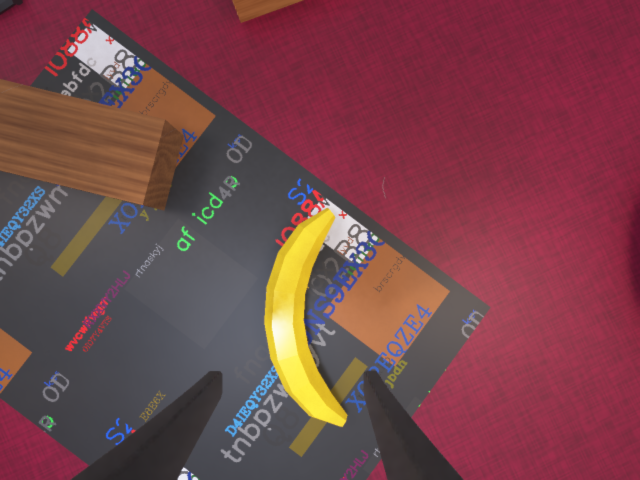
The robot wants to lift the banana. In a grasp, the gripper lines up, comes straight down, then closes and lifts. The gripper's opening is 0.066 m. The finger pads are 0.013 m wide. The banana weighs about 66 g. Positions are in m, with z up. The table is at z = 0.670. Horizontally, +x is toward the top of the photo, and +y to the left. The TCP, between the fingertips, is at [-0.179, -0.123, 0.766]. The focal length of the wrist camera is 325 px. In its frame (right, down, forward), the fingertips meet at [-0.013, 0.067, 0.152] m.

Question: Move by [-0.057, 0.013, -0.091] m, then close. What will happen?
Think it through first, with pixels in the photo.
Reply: Open fingertips: [239, 410] and [328, 410]
Their height above the table: 0.005 m
Way in: a finger hits the banana at [329, 411].
Answer: A finger hits the banana on the way in.

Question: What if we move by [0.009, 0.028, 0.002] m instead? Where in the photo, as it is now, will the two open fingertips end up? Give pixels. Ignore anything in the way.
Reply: [160, 366] and [303, 366]

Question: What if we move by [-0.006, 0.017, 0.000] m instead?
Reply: [186, 396] and [327, 395]
